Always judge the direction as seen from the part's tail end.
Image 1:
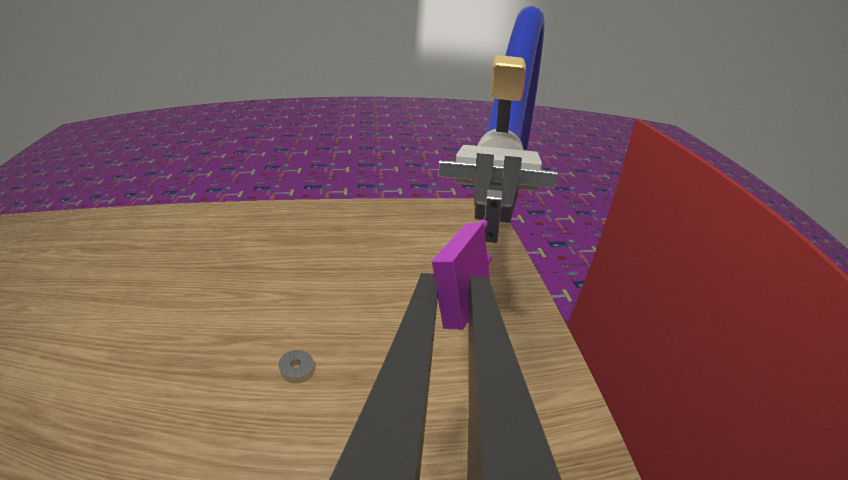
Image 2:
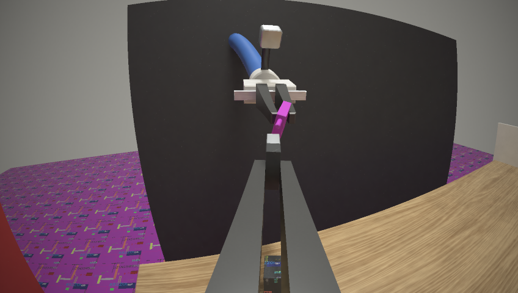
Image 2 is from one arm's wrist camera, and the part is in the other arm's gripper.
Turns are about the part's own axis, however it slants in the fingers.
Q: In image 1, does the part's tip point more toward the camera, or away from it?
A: away

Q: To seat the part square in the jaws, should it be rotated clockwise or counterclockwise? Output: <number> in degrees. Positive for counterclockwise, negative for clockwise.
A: -12.2
